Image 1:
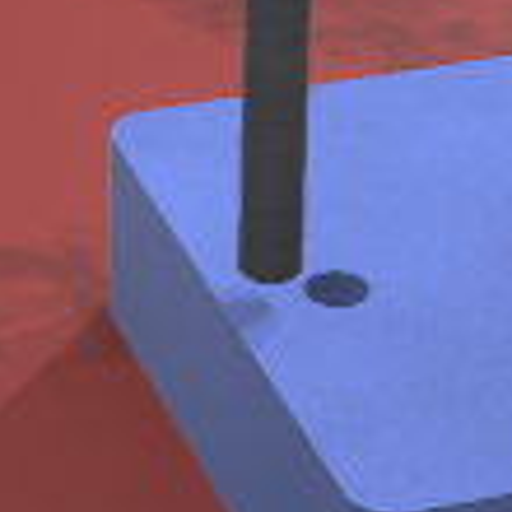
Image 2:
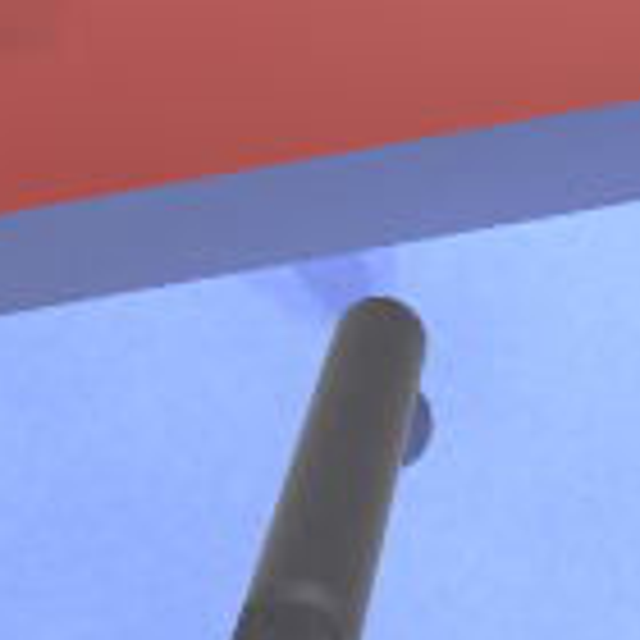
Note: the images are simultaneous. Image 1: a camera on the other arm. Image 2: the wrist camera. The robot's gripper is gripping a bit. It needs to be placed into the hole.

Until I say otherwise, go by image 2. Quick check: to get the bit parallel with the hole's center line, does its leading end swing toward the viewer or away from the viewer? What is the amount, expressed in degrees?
0°
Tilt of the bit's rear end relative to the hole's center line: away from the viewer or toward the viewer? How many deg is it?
0°
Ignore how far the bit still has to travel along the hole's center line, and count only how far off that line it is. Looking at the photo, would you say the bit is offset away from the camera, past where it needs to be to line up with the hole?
No
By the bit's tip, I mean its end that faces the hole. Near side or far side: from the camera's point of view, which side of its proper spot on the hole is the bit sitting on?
Near side
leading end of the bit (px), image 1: (269,271)
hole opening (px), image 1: (336,288)
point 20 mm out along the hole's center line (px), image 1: (344,90)
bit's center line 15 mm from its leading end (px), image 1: (274,122)
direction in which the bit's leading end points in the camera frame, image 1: [-0.03, 0.93, 0.37]
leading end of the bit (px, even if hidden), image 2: (380,340)
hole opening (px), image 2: (383,423)
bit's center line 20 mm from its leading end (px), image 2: (334,505)
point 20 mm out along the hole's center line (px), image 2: (339,600)
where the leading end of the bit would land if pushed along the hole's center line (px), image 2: (384,324)
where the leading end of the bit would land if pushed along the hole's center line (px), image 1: (269,293)
